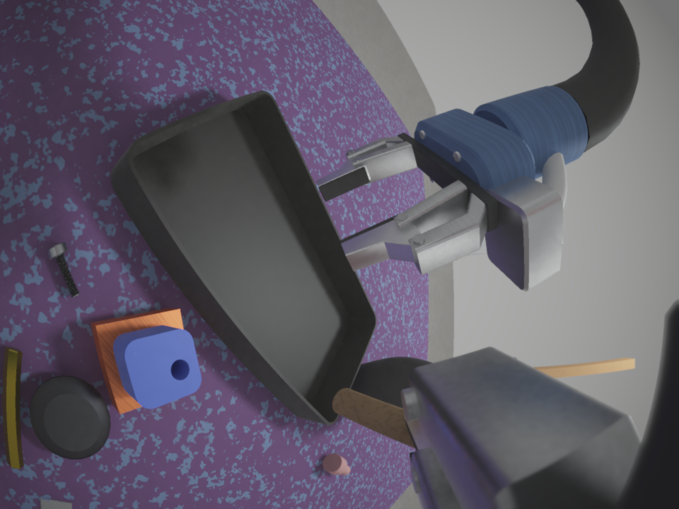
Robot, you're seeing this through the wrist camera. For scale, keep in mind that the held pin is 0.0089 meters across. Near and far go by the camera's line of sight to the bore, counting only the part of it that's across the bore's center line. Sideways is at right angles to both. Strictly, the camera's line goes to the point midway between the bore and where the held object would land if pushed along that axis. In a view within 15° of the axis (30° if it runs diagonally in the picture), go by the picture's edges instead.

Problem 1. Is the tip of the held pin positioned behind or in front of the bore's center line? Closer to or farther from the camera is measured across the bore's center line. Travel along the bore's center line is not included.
behind

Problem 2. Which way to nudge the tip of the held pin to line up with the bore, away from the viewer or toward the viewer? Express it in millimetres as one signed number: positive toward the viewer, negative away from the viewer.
9.4

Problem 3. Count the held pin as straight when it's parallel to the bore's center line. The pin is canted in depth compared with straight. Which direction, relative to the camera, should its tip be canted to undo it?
Toward the camera

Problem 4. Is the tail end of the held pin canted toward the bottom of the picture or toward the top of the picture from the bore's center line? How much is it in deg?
down, 11 degrees

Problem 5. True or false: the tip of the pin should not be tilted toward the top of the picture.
True
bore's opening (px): (180, 369)
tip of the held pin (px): (341, 400)
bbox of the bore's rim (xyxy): [170, 359, 189, 380]
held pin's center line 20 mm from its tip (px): (391, 421)
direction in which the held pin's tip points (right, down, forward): [-0.66, 0.04, 0.75]
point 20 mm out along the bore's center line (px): (201, 378)
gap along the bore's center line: 83.0 mm
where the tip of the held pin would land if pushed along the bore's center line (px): (199, 363)
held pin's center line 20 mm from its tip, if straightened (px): (402, 409)
